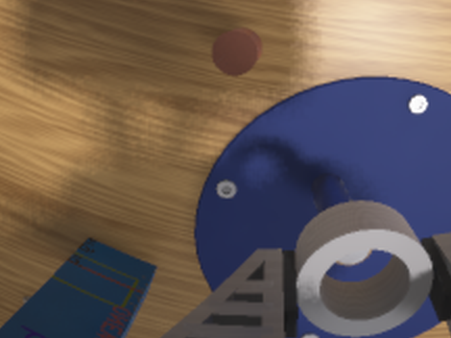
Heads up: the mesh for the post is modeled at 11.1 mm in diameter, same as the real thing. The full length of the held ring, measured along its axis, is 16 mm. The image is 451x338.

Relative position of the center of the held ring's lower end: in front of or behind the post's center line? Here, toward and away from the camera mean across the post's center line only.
in front
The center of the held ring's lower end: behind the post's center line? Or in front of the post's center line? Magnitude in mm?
in front, 9.0 mm
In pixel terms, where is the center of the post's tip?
(351, 249)
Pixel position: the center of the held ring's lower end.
(355, 251)
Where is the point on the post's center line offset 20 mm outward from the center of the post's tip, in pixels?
(367, 287)
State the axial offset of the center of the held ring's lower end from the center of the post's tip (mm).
18.1 mm
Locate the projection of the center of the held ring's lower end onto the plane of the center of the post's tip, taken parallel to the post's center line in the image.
(342, 220)
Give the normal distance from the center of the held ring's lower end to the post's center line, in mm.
9.0 mm
